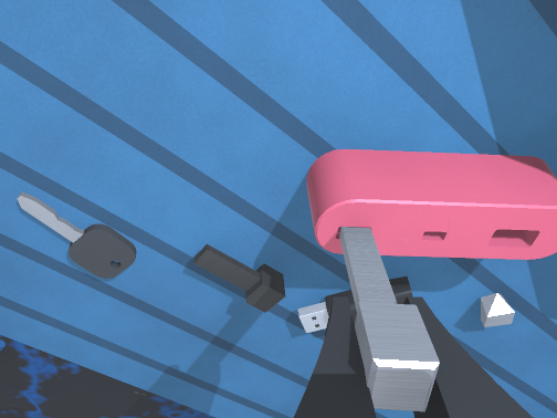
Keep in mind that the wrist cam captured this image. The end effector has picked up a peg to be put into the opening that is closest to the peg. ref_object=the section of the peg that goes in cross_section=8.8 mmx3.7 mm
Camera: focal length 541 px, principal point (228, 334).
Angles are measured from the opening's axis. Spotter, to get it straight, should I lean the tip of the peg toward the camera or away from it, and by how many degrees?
Toward the camera, 17°
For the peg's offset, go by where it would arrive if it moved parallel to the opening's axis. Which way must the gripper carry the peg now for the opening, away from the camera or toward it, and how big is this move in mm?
Away from the camera, 1.0 mm.
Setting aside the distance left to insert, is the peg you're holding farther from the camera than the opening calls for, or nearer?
Nearer
